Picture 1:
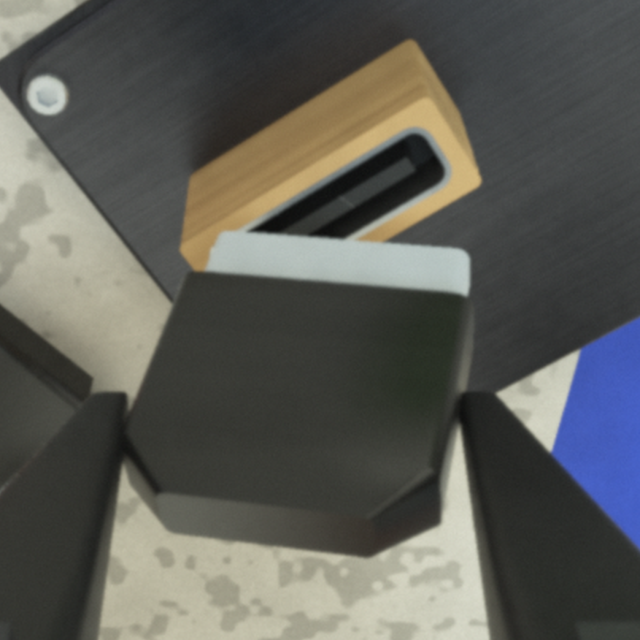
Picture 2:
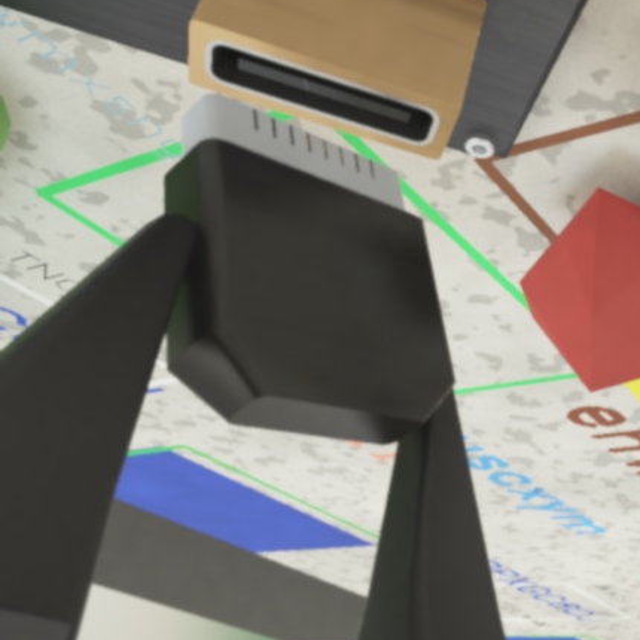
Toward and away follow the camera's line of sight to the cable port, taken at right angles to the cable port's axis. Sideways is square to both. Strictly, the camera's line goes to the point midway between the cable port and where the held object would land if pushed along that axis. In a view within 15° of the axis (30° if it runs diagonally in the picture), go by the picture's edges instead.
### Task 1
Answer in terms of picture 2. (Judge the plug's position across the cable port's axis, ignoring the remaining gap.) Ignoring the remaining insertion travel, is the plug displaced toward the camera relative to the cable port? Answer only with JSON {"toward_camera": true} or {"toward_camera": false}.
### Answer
{"toward_camera": true}
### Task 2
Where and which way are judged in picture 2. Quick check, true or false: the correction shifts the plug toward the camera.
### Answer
False
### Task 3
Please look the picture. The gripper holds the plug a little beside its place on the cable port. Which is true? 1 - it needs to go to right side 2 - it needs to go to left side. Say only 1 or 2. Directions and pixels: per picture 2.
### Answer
1
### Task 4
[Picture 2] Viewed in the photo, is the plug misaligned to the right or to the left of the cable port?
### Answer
Left
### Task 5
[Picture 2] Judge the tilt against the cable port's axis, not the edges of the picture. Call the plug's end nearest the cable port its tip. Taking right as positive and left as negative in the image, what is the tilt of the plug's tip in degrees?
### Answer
-19°
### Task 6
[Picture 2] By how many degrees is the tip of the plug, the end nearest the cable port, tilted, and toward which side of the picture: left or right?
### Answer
19° to the left
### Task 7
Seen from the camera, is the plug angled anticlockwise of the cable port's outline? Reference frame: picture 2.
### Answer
No
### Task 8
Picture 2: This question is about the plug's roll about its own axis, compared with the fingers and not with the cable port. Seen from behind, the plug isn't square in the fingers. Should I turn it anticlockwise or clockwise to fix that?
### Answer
clockwise
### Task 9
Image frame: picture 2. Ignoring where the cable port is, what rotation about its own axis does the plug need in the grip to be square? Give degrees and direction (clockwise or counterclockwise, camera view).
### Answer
5° clockwise
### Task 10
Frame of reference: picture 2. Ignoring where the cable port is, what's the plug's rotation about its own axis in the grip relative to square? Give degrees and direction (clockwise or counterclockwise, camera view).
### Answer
5° counterclockwise
